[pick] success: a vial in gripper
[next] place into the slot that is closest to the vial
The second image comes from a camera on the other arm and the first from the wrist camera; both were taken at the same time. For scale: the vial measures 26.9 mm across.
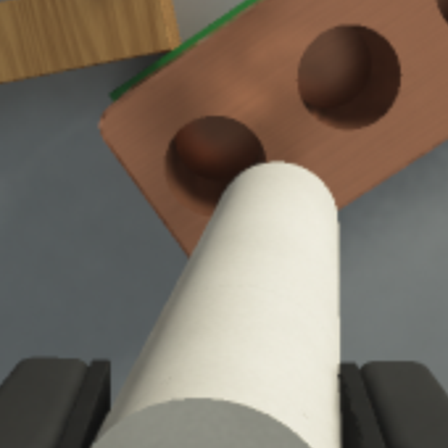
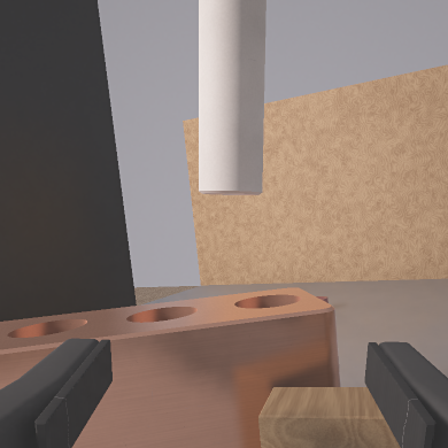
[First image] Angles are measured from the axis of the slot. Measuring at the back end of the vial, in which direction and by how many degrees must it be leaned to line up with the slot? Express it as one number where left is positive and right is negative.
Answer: -7°

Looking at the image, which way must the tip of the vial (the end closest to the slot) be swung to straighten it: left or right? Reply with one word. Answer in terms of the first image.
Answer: left

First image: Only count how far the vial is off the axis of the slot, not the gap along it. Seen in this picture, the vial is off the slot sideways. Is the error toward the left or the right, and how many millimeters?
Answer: Toward the right, 14.4 mm

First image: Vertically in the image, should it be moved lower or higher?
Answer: Higher

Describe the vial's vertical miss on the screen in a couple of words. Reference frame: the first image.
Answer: Too far down
